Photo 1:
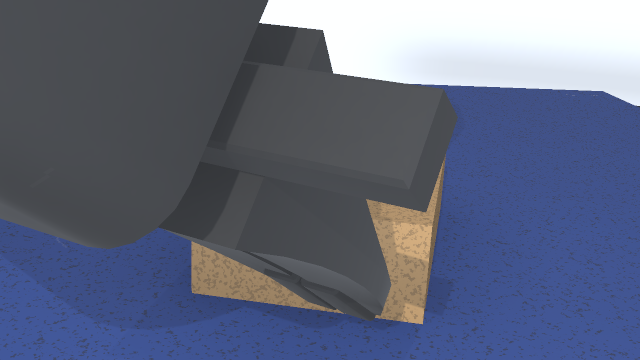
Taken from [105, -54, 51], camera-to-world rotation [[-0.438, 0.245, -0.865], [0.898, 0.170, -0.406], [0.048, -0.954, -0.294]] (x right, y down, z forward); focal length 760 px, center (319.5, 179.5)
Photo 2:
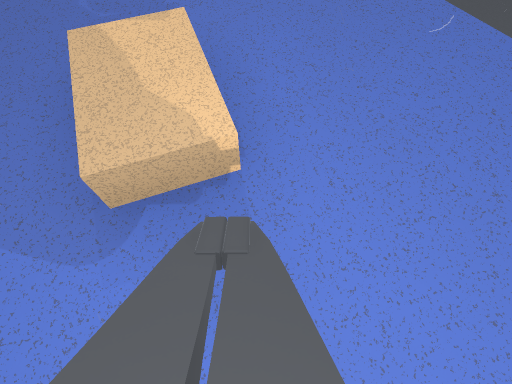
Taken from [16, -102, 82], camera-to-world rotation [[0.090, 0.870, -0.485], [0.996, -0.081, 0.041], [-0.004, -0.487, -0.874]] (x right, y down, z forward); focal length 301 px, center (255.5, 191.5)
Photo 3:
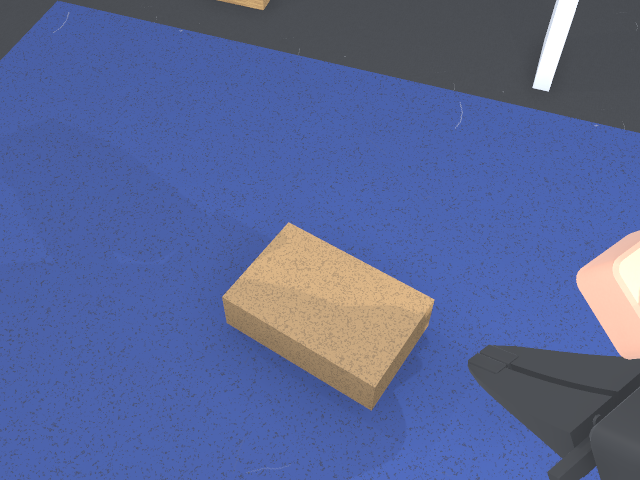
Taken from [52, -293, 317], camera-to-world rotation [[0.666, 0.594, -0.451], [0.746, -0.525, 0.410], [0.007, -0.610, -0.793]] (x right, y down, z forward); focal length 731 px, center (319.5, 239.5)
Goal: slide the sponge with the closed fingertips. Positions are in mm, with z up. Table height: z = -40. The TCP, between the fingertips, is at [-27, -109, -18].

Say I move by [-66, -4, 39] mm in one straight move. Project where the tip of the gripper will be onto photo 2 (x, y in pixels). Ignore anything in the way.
[199, 8]

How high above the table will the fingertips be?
61 mm

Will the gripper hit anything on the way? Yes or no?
No

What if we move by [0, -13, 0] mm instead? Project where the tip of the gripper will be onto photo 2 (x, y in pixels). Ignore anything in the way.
[190, 228]
